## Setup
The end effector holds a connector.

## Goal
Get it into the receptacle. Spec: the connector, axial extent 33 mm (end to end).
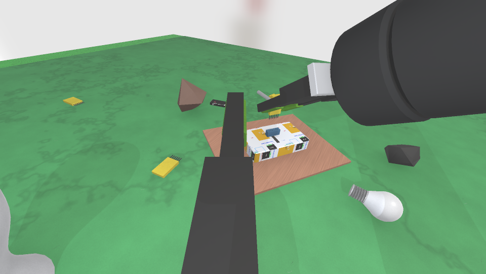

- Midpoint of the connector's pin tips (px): x=273, y=118
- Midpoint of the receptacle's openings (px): x=273, y=129
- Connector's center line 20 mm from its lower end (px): x=275, y=104
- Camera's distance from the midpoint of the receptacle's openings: 25.9 cm
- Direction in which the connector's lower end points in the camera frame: [-0.06, 0.80, 0.60]
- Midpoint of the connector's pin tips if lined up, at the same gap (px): x=275, y=119
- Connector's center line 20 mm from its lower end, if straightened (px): x=276, y=104
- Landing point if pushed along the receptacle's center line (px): x=271, y=128
